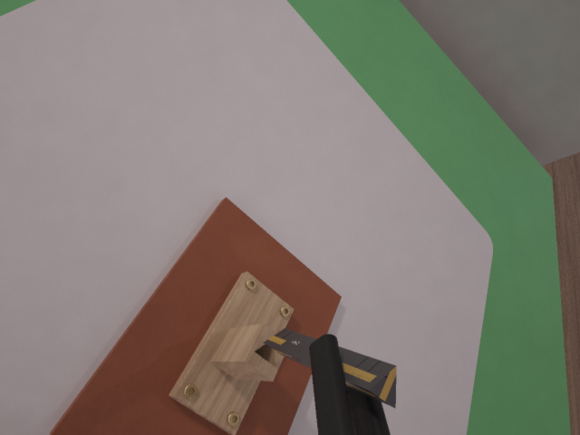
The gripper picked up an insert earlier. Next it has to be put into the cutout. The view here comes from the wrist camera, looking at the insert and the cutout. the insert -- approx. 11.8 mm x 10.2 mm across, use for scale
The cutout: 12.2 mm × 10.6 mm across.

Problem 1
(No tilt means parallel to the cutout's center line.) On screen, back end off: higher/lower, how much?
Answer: Lower, 13°
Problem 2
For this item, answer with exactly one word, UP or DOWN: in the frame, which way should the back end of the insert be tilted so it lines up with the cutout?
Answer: UP
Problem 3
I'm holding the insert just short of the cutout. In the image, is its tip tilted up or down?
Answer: Up
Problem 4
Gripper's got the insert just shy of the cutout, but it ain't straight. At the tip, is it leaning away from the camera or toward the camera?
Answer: Away
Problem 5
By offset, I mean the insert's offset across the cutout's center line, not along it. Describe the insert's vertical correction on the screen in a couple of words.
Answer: Move it down
